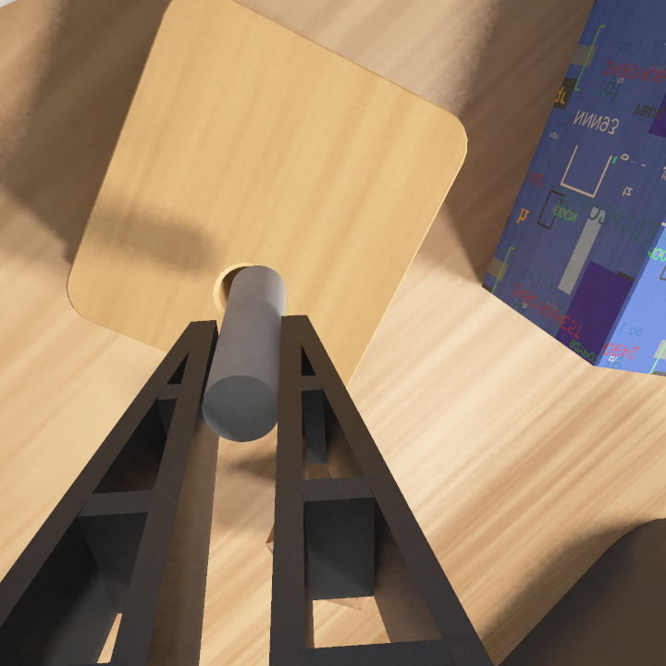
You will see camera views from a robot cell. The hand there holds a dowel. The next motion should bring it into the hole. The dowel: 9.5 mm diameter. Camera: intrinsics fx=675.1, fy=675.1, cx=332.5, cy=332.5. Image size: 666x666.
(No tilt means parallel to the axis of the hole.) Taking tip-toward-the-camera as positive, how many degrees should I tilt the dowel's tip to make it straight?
-6 degrees

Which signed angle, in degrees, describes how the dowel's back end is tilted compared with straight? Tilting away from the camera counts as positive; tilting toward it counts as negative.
+6°

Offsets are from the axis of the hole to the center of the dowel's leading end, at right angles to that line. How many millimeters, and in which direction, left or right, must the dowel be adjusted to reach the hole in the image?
1.9 mm, left

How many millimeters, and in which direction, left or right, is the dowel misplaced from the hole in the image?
1.9 mm, right

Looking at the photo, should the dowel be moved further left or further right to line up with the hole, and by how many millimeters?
Further left, 1.9 mm

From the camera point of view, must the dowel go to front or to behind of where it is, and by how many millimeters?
To behind, 3.9 mm

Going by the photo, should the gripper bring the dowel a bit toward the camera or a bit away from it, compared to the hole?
A bit away from the camera, 3.9 mm.
